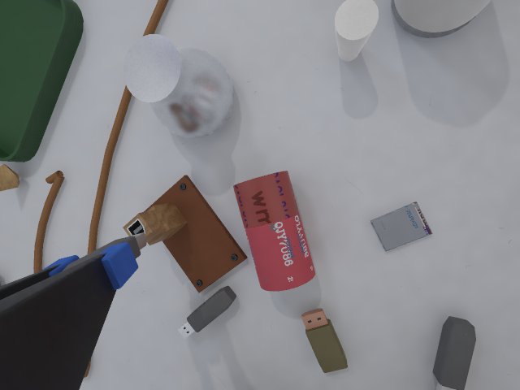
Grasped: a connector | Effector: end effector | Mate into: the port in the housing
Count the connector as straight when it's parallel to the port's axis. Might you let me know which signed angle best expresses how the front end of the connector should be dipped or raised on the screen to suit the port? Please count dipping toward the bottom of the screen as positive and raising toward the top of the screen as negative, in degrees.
+7.6°

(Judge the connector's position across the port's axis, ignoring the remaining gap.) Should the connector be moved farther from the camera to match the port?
Yes

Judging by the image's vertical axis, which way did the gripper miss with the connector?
Down

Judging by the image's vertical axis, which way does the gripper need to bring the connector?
Up

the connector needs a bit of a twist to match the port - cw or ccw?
ccw

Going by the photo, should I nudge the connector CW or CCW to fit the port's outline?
Nudge it 24.2° CCW.

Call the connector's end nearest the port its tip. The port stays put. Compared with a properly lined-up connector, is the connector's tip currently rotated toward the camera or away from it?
The tip is rotated 7.8° away from the camera.
